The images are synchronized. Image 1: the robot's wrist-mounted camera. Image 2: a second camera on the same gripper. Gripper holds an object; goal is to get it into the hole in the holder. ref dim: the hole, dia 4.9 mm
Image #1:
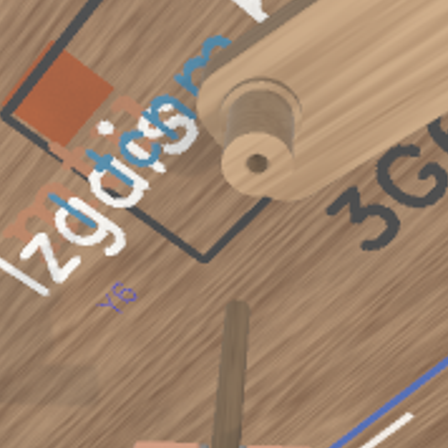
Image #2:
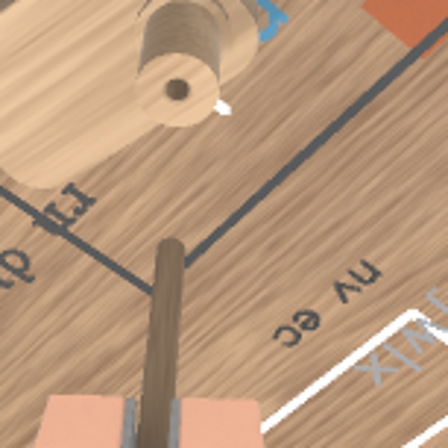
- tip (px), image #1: [237, 309]
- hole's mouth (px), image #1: [257, 165]
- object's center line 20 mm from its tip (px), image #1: [231, 383]
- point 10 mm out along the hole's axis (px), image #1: [255, 187]
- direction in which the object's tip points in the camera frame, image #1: [0.04, -0.56, 0.83]
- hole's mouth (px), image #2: [177, 91]
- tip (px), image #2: [171, 249]
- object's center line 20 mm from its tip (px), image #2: [163, 337]
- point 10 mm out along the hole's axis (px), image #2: [174, 118]
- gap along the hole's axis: 51.5 mm
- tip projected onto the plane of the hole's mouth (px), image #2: [185, 84]
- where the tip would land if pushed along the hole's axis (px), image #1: [250, 171]
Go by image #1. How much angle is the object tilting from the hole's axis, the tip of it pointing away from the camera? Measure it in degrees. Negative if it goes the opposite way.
0
